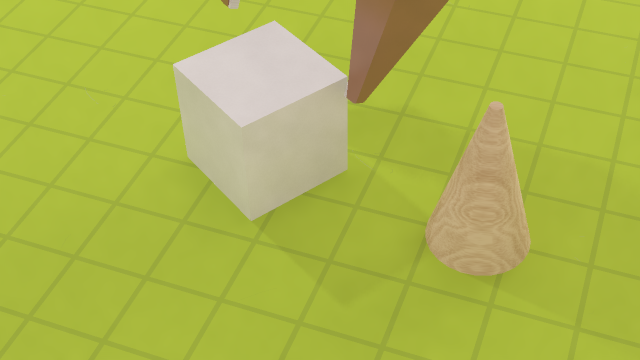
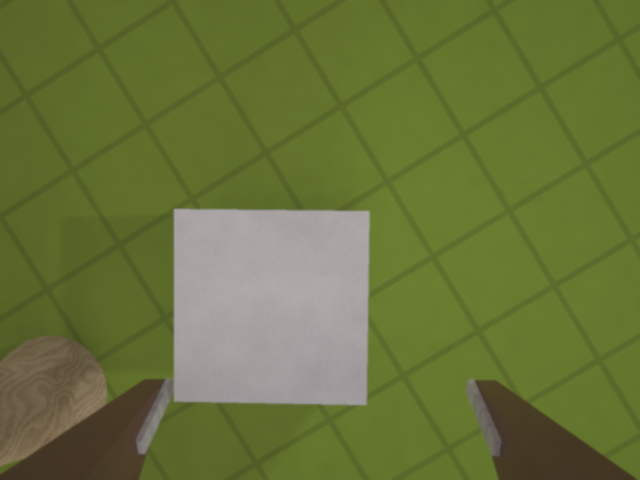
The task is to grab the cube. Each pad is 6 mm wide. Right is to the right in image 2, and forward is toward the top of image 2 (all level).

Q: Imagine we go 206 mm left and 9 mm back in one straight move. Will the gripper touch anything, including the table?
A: Yes
